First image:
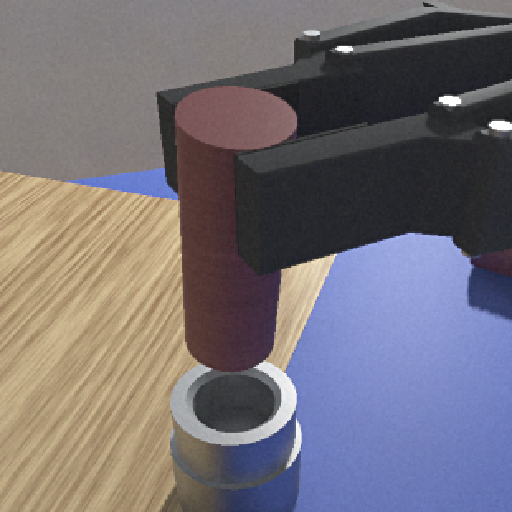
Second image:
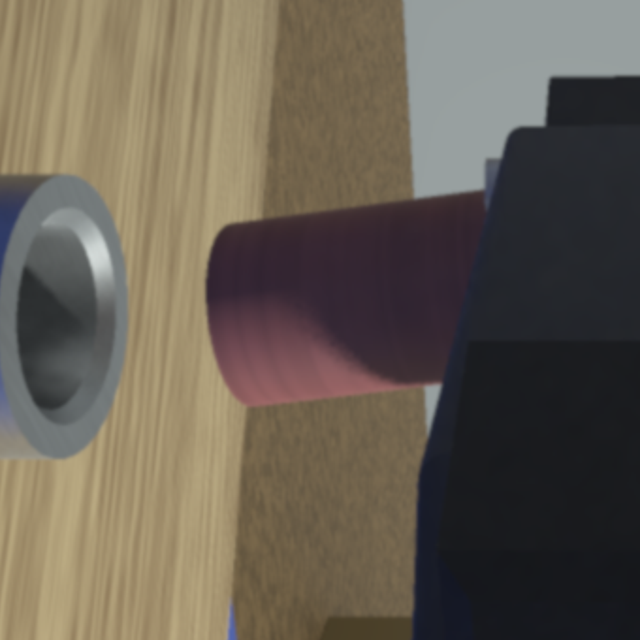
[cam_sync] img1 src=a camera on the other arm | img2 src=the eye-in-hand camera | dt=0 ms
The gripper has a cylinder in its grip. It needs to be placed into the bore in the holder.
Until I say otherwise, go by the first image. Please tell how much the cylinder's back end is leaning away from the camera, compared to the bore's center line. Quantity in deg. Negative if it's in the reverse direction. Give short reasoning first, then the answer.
If it were straight, the cylinder would be seen about 50° from end-on
It's seen about 43° from end-on
Its back end leans 50 - 43 = 7° nearer to the camera, so its tip points further from the camera
Answer: -7
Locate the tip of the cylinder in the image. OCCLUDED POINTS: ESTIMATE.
x=230, y=338
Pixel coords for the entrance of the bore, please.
x=233, y=397
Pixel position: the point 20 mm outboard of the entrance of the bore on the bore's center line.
x=230, y=347
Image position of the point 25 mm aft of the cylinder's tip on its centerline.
x=232, y=270
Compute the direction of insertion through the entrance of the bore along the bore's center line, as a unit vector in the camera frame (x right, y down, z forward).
[-0.02, 0.74, 0.68]
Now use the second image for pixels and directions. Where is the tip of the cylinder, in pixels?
x=244, y=314
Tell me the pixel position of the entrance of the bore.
x=71, y=315
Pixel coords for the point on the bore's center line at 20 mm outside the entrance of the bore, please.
x=217, y=315
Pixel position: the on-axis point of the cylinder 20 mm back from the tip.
x=388, y=296
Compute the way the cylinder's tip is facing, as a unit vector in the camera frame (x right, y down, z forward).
[-0.99, 0.13, 0.09]
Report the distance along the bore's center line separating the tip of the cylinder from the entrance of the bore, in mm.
23.7
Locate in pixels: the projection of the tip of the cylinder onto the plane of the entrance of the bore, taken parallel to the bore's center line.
x=71, y=314
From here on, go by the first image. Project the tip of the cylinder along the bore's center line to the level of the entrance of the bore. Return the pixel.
x=233, y=397
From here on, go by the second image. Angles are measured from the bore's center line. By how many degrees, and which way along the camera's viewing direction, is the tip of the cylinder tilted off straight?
5° away from the camera
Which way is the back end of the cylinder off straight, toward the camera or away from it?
Toward the camera, by 5°.
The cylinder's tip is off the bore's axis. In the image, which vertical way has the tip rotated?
Down
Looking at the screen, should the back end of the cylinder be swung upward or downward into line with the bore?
downward
